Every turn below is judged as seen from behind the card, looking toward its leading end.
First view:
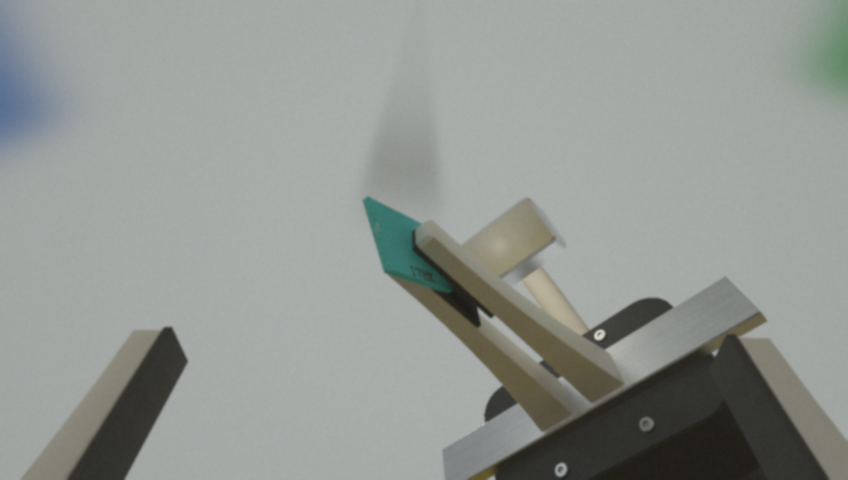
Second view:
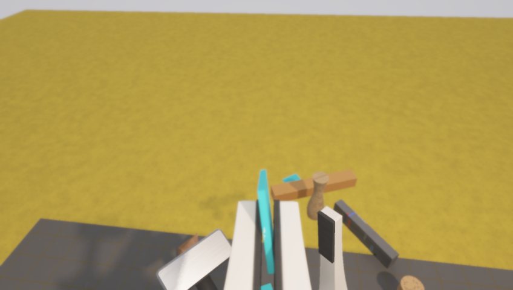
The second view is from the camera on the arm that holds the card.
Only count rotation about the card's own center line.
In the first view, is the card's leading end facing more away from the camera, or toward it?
Toward
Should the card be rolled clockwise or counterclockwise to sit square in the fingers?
Clockwise
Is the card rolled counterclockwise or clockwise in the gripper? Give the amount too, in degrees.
Counterclockwise, 7°
